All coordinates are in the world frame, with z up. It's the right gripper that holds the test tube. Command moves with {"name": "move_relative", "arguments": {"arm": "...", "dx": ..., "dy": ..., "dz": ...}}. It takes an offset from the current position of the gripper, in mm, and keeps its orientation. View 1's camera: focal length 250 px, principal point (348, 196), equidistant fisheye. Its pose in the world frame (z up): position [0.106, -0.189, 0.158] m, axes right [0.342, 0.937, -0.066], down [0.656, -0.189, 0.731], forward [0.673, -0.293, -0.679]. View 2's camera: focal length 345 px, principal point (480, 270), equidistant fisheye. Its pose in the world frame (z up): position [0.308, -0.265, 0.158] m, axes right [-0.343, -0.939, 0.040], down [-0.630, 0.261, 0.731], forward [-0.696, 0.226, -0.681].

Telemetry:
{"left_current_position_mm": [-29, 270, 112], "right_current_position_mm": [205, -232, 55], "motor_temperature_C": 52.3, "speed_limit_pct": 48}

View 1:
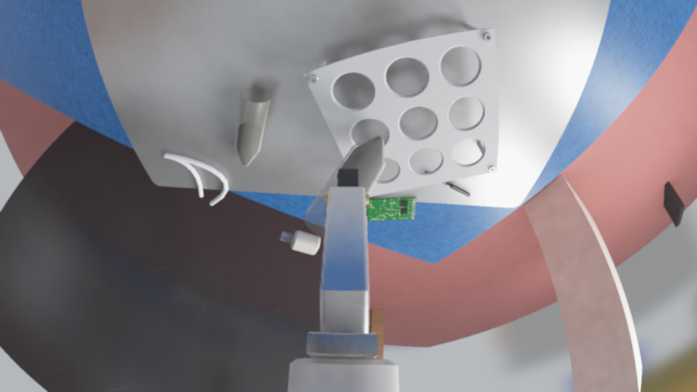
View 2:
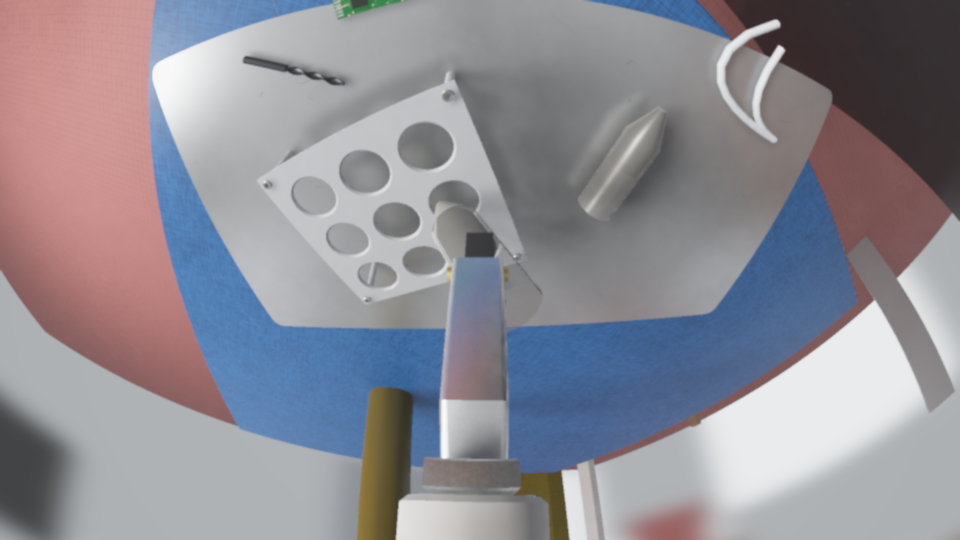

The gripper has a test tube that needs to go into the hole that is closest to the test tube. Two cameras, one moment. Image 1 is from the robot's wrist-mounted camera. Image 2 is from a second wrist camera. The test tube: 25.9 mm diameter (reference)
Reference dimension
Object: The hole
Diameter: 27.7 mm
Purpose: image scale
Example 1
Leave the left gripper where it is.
{"name": "move_relative", "arguments": {"arm": "left", "dx": 0, "dy": 0, "dz": 0}}
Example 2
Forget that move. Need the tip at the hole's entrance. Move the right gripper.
{"name": "move_relative", "arguments": {"arm": "right", "dx": -3, "dy": -7, "dz": -4}}
